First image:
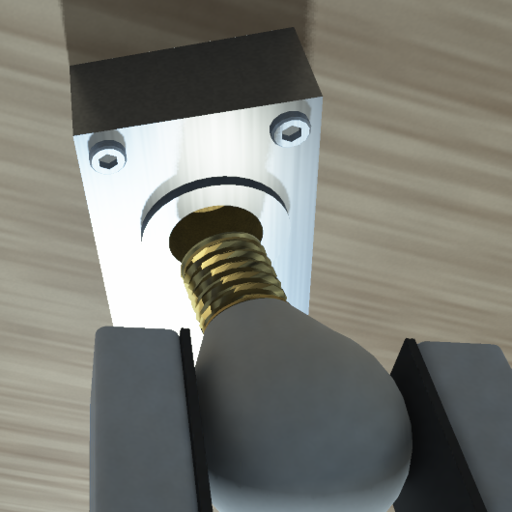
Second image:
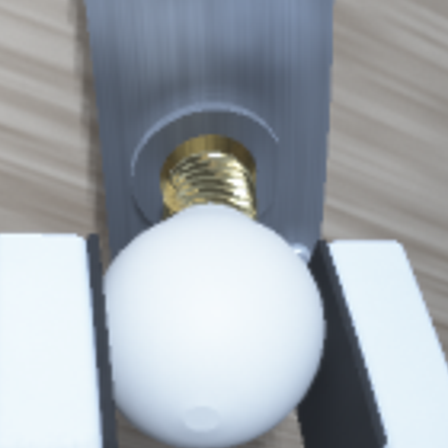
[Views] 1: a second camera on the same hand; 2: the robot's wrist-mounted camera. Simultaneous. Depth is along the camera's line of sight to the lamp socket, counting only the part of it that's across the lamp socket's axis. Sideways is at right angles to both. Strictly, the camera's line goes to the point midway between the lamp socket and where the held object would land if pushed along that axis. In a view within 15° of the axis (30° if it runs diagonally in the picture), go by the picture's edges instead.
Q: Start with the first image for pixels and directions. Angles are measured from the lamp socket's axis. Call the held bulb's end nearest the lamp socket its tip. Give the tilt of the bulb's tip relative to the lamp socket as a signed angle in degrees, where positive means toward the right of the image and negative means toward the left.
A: -8°
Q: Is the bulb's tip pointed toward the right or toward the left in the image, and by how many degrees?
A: Toward the left, 8°
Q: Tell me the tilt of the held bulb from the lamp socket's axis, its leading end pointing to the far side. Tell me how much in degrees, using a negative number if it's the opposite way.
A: -3
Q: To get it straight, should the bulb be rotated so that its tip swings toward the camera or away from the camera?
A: Away from the camera
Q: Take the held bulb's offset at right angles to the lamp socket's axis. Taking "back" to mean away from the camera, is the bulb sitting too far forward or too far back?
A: too far back
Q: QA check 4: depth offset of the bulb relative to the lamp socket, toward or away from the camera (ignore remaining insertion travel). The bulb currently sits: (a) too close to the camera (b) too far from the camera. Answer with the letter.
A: b
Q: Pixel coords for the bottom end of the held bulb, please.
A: (220, 259)
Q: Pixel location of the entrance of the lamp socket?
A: (215, 238)
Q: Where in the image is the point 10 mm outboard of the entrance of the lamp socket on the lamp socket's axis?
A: (223, 276)
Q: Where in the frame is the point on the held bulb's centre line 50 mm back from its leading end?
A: (320, 499)
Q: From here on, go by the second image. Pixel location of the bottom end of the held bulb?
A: (210, 188)
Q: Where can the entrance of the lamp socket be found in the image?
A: (208, 177)
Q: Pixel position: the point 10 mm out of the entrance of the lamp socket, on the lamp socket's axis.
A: (215, 209)
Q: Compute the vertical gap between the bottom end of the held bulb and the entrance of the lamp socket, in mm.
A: 4.8 mm
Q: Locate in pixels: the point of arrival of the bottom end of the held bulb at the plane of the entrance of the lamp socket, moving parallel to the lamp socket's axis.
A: (207, 173)
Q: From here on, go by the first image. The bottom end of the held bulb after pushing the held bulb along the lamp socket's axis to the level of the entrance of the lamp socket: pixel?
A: (216, 241)
